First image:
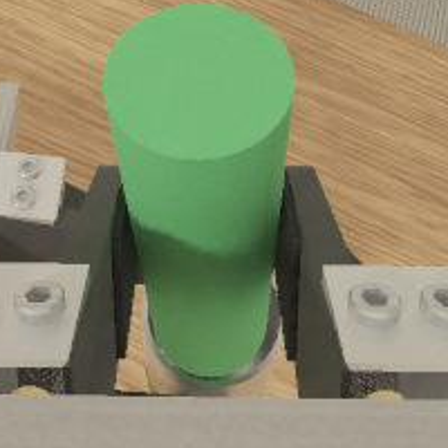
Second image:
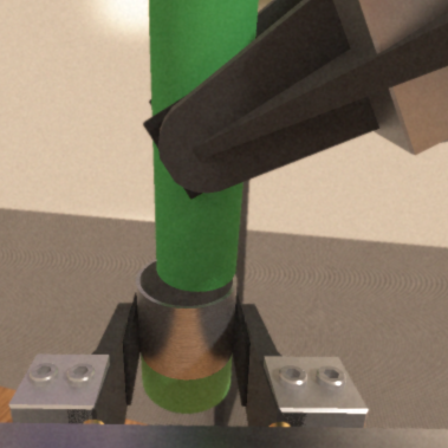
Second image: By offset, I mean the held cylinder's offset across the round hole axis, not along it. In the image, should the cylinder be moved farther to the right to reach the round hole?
No
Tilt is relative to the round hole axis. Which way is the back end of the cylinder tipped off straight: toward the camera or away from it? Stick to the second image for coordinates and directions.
The back end is tipped toward the camera.
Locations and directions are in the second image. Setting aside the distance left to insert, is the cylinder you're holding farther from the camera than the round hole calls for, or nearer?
Nearer
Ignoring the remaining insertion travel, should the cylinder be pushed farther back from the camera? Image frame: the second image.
Yes.
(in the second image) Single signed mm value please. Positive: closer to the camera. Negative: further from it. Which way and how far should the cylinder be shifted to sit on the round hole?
-1.0
